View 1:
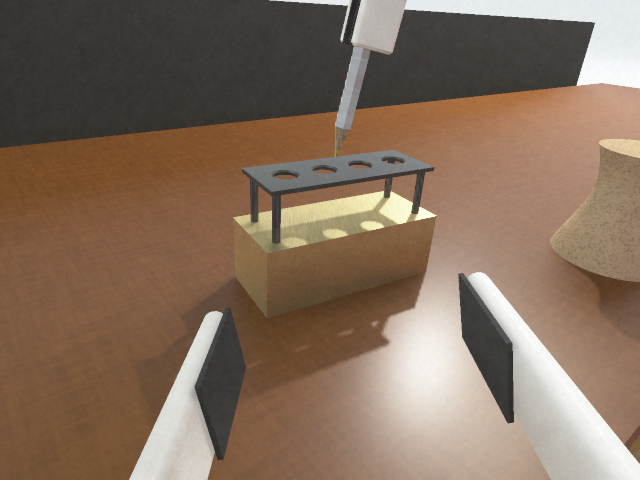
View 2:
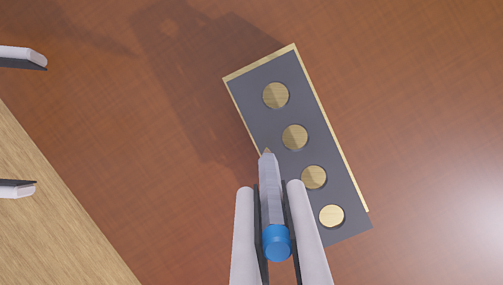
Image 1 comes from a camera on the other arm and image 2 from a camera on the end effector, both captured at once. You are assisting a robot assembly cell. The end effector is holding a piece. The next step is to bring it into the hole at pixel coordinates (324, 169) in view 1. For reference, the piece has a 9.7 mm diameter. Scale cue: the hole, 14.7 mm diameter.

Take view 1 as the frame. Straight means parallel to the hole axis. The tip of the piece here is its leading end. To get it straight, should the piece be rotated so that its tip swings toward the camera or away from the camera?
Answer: Away from the camera
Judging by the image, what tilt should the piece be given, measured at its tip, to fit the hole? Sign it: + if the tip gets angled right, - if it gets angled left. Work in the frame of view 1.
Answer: 10°
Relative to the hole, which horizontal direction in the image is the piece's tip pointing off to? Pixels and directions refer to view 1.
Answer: Left
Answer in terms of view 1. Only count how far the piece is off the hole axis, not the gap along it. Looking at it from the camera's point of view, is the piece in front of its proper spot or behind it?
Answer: front
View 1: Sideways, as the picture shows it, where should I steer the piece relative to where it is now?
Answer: Further left
